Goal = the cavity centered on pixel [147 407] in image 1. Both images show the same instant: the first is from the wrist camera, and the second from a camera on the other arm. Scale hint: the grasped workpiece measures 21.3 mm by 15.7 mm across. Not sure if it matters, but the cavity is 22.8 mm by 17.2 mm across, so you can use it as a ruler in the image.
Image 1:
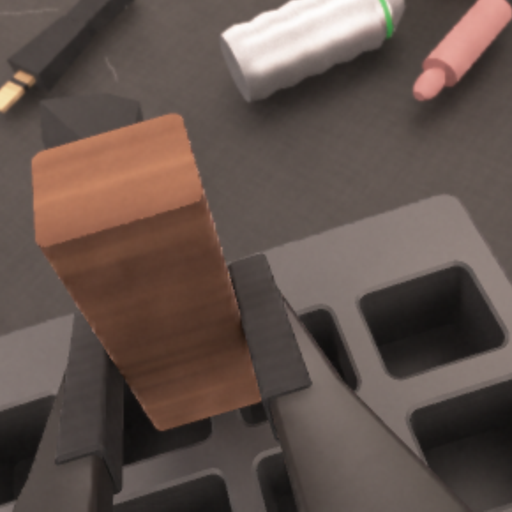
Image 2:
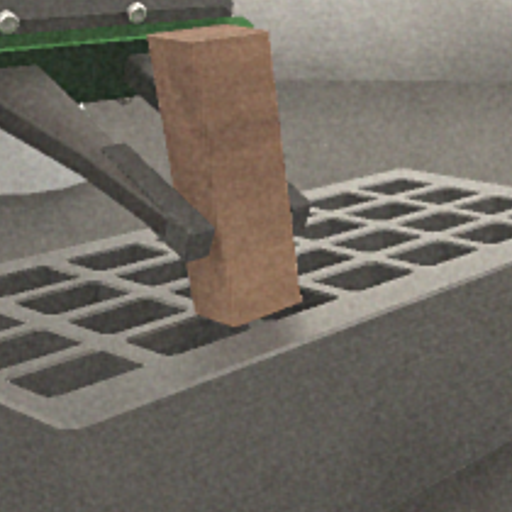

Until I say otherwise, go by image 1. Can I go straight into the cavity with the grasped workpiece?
Not yet. Swing the grasped workpiece's rear end 2.1 deg down in the image, pivoting on its tip. Shift the grasped workpiece 11.3 mm left and 4.2 mm down in the image. Then push it straight in.
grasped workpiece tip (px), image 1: (201, 375)
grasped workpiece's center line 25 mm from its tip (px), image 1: (174, 314)
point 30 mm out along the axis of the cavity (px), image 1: (97, 346)
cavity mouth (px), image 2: (283, 302)
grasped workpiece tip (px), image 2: (248, 306)
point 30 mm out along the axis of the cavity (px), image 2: (269, 184)
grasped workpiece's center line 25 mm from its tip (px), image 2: (234, 206)
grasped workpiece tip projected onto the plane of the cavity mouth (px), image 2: (249, 316)
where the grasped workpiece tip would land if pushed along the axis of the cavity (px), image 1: (204, 379)
